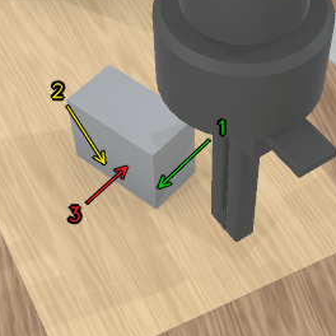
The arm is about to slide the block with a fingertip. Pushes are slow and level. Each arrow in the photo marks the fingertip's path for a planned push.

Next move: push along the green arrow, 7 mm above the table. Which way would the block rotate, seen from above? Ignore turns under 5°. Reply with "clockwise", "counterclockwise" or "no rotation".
clockwise
